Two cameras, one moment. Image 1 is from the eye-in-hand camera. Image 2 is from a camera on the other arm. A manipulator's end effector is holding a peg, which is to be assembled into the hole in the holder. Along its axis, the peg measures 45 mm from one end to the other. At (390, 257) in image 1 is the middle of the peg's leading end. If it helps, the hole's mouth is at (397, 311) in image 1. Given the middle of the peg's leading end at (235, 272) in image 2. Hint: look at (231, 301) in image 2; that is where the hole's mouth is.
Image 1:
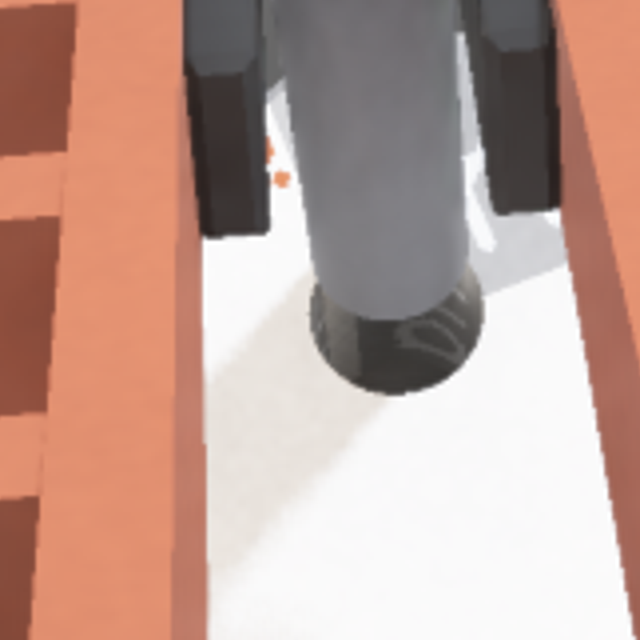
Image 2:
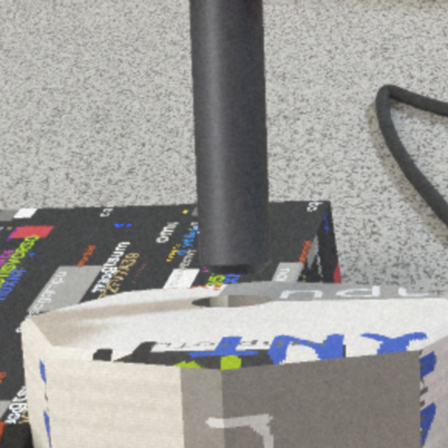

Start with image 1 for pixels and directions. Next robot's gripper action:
Swing the peg's rear end 3.4 degrees toward the camera, pivoting on its tip. Move the peg 1.5 mm toward the camera. Then slide it straight in.
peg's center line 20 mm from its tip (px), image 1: (366, 29)
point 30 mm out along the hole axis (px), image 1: (376, 2)
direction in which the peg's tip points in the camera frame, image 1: [0.02, 0.58, 0.82]
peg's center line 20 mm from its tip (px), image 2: (228, 65)
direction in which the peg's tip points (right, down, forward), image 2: [0.02, 0.99, 0.17]
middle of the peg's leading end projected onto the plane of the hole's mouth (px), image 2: (236, 298)
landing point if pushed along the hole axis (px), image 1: (392, 280)
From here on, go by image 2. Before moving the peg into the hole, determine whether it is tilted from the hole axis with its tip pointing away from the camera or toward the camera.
toward
